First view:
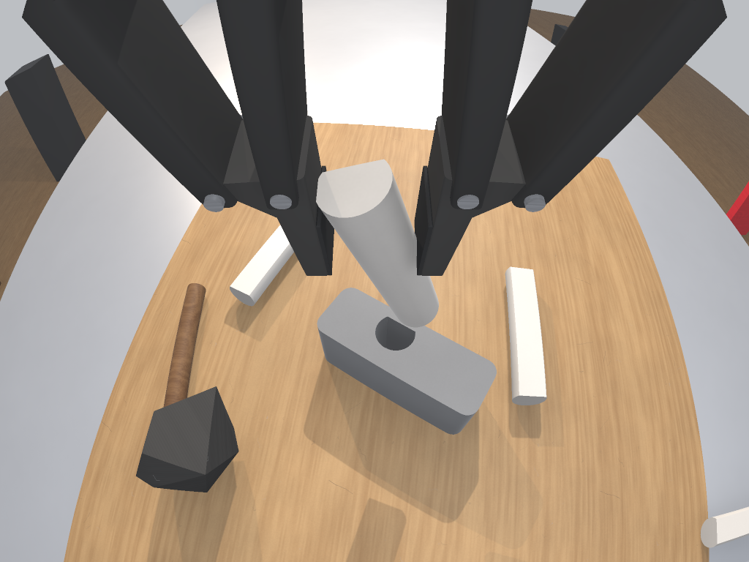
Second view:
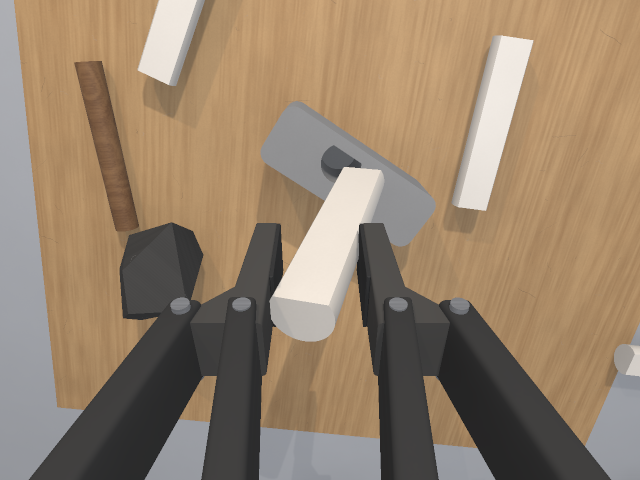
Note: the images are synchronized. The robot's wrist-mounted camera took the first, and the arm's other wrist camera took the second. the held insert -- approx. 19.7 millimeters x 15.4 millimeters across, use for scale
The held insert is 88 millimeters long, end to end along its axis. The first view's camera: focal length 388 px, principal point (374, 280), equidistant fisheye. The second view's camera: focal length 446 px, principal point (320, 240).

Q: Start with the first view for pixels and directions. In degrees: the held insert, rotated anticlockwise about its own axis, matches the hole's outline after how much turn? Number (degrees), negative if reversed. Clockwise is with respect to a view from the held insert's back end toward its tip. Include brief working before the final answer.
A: Across its tip, its midline runs from (394, 308) to (438, 302)
Matched to the hole, that would run from (397, 296) to (436, 315)
So it's rolled about 33° anticlockwise
Final answer: -33

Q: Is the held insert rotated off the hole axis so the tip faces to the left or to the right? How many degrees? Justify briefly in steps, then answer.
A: Tip at (416, 305)
50 mm back along its center line: (390, 254)
If it were straight, that would be at (429, 224)
The difference has a component of 35.4 px to the left
At about 3.04 px/mm, that's 35.4 / 3.04 = 11.6 mm
Its back end leans asin(11.6 / 50) = 13° that way, so its tip points to the right
Final answer: right, 13 degrees

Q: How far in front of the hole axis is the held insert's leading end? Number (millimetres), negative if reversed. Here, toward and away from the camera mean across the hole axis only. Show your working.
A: Tip at (416, 305), hole at (395, 332)
Gap along the axis ≈ 27.0 mm
Pushed straight in, it lands at (411, 335)
Its miss has a component of 0.6 px toward the viewer
Scale that way ≈ 1.76 px/mm
Offset = 0.6 / 1.76 = 0.3 mm
Final answer: +0.3

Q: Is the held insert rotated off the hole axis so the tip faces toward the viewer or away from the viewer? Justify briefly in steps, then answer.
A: Tip at (416, 305)
50 mm back along its center line: (390, 254)
If it were straight, that would be at (429, 224)
The difference has a component of 28.1 px toward the viewer
At about 2.23 px/mm, that's 28.1 / 2.23 = 12.6 mm
Its back end leans asin(12.6 / 50) = 15° that way, so its tip points away from the viewer
Final answer: away
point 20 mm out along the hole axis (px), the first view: (397, 311)
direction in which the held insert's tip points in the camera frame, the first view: [0.27, 0.39, 0.88]
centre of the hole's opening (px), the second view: (341, 164)
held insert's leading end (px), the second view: (361, 180)
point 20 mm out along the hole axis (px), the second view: (343, 173)
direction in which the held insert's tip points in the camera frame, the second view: [0.27, -0.54, 0.80]
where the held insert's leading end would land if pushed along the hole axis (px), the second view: (357, 167)

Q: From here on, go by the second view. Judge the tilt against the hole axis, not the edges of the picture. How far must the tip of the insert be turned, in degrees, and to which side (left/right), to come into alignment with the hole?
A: 16 degrees, left

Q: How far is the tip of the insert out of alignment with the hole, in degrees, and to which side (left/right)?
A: 16 degrees, right

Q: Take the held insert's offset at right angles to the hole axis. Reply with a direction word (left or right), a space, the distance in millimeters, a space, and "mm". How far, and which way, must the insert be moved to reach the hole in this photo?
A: left 7.9 mm
